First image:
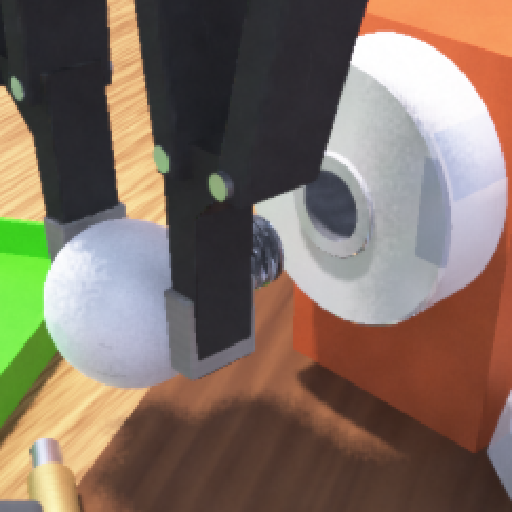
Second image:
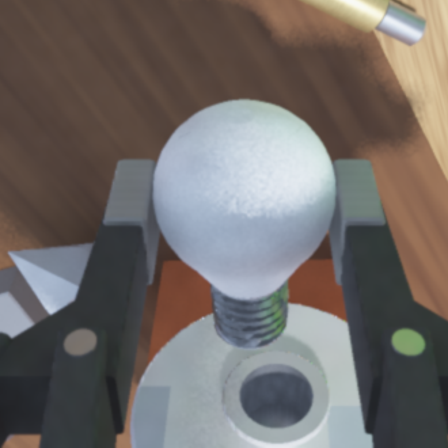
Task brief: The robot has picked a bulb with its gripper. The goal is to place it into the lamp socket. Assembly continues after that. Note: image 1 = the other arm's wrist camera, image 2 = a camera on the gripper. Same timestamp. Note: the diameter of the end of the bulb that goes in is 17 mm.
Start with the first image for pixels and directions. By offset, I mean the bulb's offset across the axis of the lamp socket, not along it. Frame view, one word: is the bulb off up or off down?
down
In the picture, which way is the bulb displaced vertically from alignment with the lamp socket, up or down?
Down
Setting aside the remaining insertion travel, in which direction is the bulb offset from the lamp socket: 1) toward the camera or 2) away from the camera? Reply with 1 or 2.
1
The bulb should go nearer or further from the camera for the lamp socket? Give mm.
Further, 5.3 mm.
